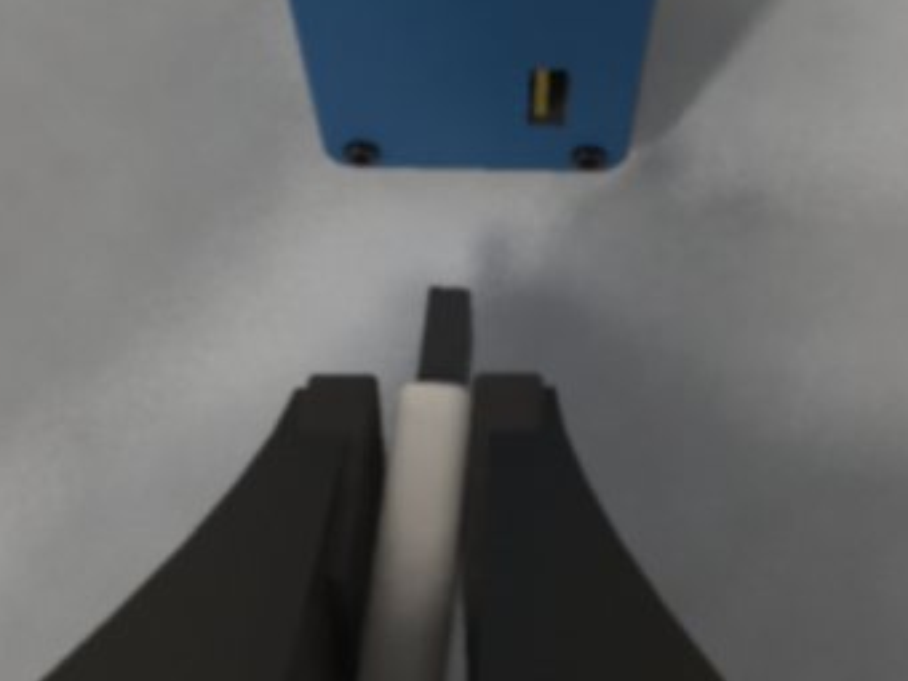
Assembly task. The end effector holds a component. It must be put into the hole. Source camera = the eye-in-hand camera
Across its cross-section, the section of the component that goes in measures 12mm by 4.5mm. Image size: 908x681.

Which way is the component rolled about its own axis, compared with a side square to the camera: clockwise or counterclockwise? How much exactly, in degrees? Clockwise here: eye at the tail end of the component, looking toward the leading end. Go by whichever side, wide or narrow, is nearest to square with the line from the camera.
6 degrees counterclockwise
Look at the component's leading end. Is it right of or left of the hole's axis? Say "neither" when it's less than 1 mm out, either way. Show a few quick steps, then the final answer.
Leading end at [452, 312], hole at [548, 98]
Gap along the axis ≈ 30.3 mm
Pushed straight in, it lands at [462, 85]
Its miss has a component of 86.6 px left
Scale that way ≈ 8.07 px/mm
Offset = 86.6 / 8.07 = 10.7 mm
Answer: left
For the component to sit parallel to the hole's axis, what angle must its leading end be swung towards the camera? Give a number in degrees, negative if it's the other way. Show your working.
Leading end at [452, 312]
30 mm back along its center line: [419, 587]
If it were straight, that would be at [440, 593]
The difference has a component of 4.0 px closer to the camera
At about 2.18 px/mm, that's 4.0 / 2.18 = 1.8 mm
Its tail end leans asin(1.8 / 30) = 3° that way, so its leading end points farther from the camera
Answer: 3
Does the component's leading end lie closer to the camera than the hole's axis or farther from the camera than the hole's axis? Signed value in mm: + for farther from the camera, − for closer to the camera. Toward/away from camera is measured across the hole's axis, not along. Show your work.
Leading end at [452, 312], hole at [548, 98]
Gap along the axis ≈ 30.3 mm
Pushed straight in, it lands at [462, 85]
Its miss has a component of 11.0 px closer to the camera
Scale that way ≈ 4.58 px/mm
Offset = 11.0 / 4.58 = 2.4 mm
Answer: -2.4
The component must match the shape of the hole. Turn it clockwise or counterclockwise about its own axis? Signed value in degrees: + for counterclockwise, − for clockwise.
-1
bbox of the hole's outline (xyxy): [527, 69, 571, 126]
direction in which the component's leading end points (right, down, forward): [0.08, -0.83, 0.55]
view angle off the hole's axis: 56 degrees
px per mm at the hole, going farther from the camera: 4.5
